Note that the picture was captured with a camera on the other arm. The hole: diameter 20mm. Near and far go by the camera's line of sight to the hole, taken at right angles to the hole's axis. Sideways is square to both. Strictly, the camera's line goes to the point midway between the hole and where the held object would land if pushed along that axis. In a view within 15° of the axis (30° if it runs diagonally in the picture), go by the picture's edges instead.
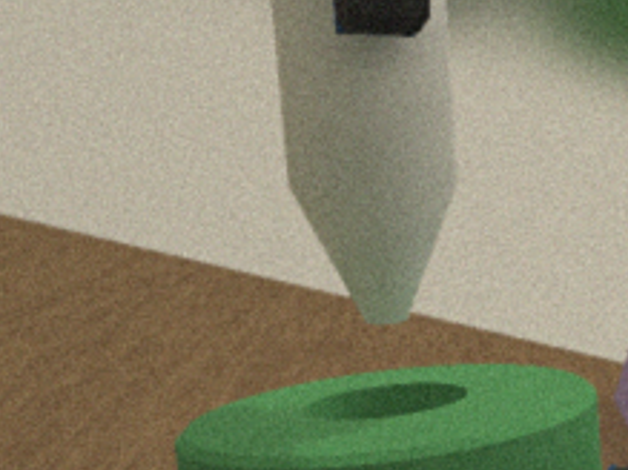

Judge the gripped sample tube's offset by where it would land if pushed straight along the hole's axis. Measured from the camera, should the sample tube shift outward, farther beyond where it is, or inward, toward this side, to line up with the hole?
Outward

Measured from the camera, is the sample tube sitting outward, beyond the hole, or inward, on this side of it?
Inward

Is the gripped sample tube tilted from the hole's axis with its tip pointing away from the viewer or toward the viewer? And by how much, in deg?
2 degrees away

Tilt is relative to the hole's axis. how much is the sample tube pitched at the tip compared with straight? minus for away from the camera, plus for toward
-2°

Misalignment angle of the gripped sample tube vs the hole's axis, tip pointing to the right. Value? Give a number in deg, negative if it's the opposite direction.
-1
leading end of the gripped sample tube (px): (386, 320)
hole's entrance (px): (387, 400)
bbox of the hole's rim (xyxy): [303, 382, 468, 419]
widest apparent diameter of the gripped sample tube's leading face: 41 px
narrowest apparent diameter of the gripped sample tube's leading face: 7 px
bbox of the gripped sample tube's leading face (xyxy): [366, 317, 407, 324]
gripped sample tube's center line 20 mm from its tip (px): (374, 162)
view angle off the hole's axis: 78 degrees
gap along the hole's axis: 10.9 mm
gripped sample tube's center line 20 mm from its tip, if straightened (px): (372, 162)
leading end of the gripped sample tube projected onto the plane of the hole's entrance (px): (394, 404)
